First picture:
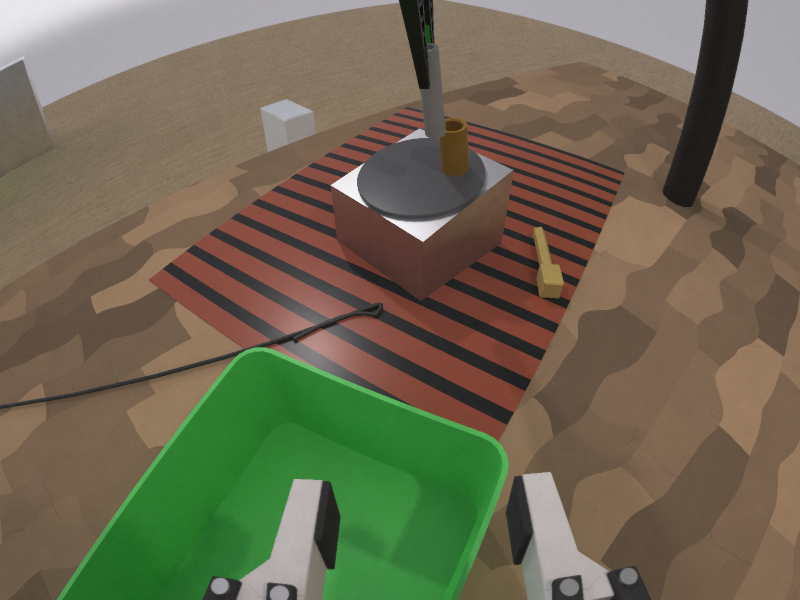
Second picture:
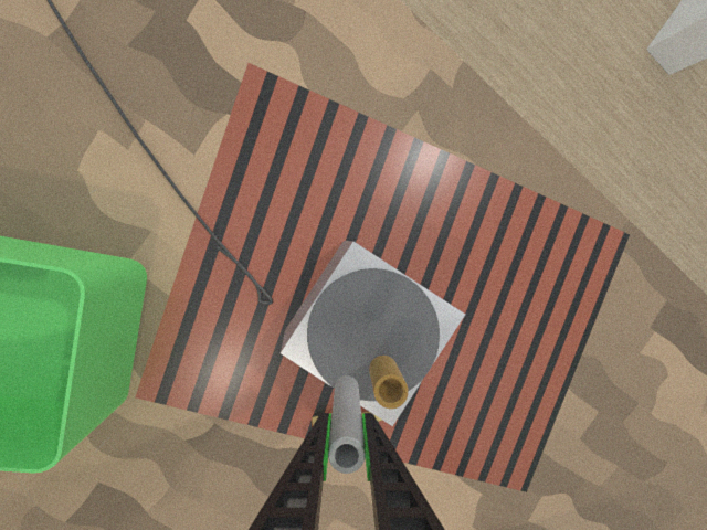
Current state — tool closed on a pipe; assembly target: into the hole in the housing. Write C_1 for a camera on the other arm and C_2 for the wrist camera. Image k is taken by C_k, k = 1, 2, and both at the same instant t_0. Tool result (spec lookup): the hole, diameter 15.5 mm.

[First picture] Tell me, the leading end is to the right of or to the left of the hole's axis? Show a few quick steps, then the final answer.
Leading end at [435, 132], hole at [452, 125]
Gap along the axis ≈ 10.4 mm
Pushed straight in, it lands at [436, 145]
Its miss has a component of 17.2 px to the left
Scale that way ≈ 1.4 px/mm
Offset = 17.2 / 1.4 = 12.3 mm
So: left
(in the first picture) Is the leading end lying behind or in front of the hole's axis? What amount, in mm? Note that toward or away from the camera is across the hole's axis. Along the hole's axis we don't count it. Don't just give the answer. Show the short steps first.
The first picture: leading end at [435, 132], hole at [452, 125]
The second picture: leading end at [346, 387], hole at [391, 391]
Let g be the gap along the axis, d the offset away from the first picture's camera, and s the offset to the right in the first picture
s ≈ -12.3 mm
In the first picture it looks -4.8 mm out along the axis: 0.86 g + 0.51 d + 0.01 s = -4.8
In the second picture it looks -24.2 mm across the axis (right is positive): 0.99 d - 0.15 s = -24.2
Solving: g = 10.2 mm, d = -26.3 mm
So: in front, 26.3 mm
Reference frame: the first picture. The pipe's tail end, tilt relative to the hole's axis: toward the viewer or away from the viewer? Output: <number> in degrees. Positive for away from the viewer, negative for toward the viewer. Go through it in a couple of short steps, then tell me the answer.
If it were straight, the pipe would be seen about 58° from end-on
It's seen about 58° from end-on
Its tail end leans 58 - 58 = 0°
So: 0
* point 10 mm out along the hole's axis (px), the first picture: [451, 113]
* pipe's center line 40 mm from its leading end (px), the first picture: [430, 80]
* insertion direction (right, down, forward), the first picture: [0.13, 0.60, 0.79]
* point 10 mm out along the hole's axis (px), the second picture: [393, 398]
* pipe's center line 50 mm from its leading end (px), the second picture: [346, 436]
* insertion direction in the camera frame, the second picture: [0.00, 0.00, 1.00]
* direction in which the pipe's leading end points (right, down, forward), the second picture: [0.00, 0.00, 1.00]
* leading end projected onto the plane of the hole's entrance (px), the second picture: [346, 380]
